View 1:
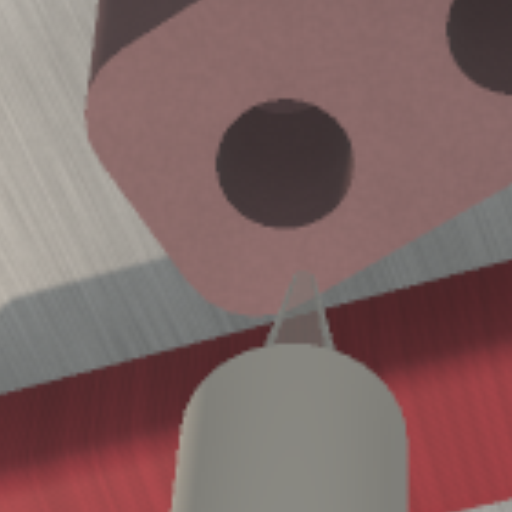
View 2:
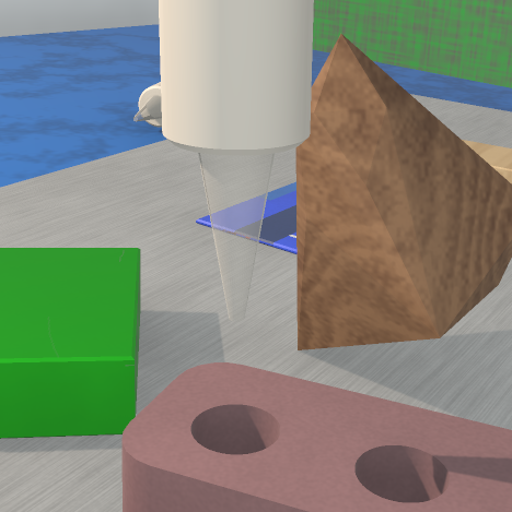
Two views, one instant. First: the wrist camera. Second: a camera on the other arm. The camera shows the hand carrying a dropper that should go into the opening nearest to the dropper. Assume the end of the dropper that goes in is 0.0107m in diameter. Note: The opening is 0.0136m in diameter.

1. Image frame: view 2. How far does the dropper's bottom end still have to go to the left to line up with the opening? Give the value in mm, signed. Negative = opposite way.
-1

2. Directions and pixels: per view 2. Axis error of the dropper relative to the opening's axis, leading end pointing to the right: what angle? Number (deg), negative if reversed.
2

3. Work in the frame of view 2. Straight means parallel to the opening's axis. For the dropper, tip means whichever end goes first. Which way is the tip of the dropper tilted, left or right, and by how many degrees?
Right, 2 degrees
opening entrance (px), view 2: (235, 428)
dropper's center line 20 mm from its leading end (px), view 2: (236, 182)
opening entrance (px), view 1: (285, 165)
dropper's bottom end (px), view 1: (303, 281)
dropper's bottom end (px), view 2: (236, 318)

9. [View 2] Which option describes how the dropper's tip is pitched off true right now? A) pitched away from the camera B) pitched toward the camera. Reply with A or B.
B

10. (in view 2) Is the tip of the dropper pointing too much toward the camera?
Yes
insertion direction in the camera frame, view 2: [-0.07, 0.93, 0.36]
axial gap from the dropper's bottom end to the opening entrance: 20 mm
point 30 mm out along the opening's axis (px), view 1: (287, 321)

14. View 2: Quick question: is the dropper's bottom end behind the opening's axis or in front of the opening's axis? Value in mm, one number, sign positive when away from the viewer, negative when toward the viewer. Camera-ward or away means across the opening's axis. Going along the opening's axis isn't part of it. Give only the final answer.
-2

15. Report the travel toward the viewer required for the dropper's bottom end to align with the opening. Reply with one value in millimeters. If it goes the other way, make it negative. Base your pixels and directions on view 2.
-2
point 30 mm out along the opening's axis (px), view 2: (243, 244)
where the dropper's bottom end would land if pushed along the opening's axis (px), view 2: (232, 437)
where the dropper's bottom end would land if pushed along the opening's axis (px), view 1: (301, 182)

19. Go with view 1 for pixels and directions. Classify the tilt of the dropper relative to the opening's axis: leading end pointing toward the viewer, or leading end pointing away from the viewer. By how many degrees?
1 degree toward

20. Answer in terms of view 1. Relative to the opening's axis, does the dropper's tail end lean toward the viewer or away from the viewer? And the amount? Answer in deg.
1 degree away

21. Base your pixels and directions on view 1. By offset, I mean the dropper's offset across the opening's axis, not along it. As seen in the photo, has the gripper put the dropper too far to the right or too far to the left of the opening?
It has put it too far to the right.

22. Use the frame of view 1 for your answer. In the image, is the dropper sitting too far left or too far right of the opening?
Right
